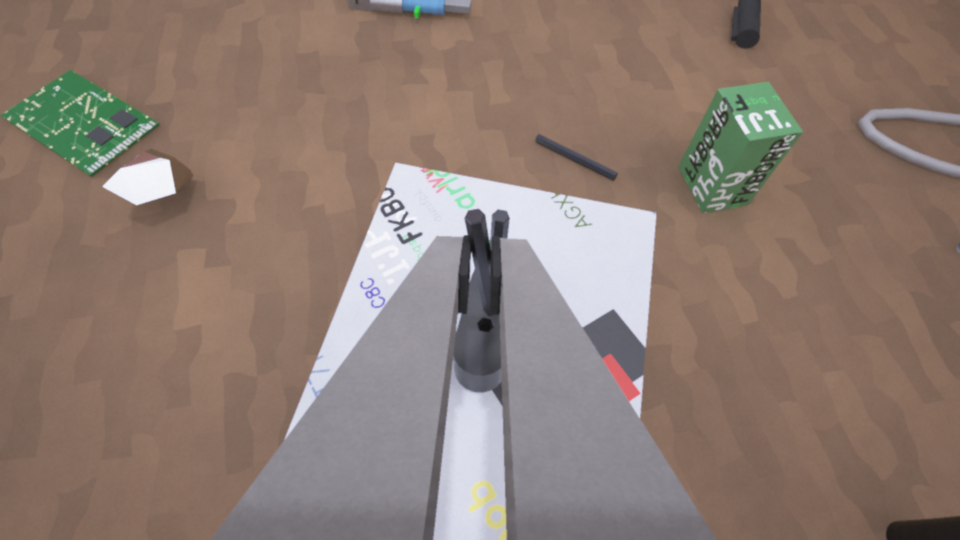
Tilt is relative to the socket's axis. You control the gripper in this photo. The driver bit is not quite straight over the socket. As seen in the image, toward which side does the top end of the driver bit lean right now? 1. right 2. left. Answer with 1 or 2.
2
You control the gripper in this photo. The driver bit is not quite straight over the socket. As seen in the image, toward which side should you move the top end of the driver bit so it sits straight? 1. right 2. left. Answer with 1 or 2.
1
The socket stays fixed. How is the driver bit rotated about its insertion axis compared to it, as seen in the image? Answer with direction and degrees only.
counterclockwise 21 degrees
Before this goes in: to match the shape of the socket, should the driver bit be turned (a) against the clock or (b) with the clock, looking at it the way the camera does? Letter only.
b
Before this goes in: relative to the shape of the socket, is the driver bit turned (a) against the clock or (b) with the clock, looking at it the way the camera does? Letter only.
a
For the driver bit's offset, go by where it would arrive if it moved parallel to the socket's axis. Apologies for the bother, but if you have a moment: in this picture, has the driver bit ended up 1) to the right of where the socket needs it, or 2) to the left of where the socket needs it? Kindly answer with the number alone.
1
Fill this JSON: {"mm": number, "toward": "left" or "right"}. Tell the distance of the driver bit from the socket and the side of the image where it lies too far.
{"mm": 1, "toward": "right"}
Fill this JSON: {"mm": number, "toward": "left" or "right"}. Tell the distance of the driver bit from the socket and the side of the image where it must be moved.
{"mm": 1, "toward": "left"}
